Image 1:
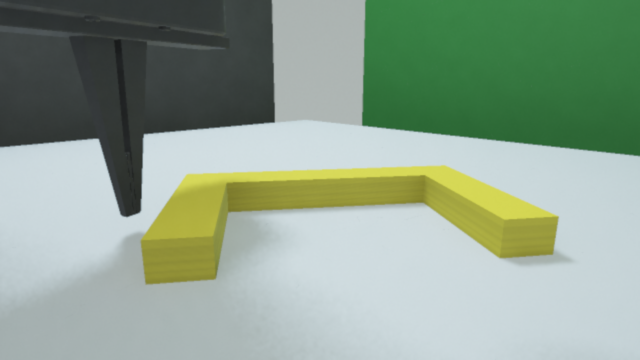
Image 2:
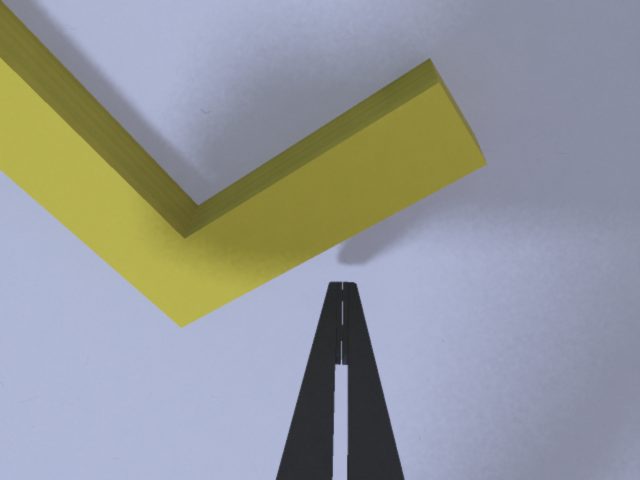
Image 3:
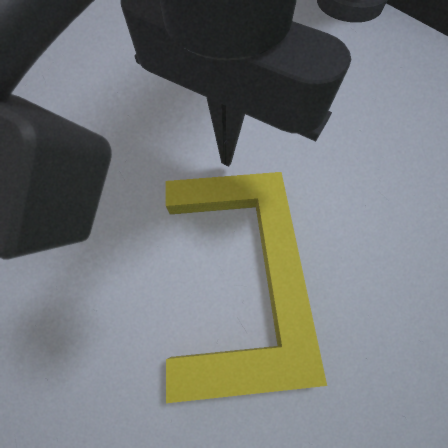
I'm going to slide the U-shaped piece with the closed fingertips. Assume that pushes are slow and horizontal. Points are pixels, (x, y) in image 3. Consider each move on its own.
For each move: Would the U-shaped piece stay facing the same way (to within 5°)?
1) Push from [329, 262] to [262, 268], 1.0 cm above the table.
Yes
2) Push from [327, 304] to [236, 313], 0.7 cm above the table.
No
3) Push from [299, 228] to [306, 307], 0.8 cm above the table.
Yes
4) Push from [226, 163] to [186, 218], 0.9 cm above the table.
No
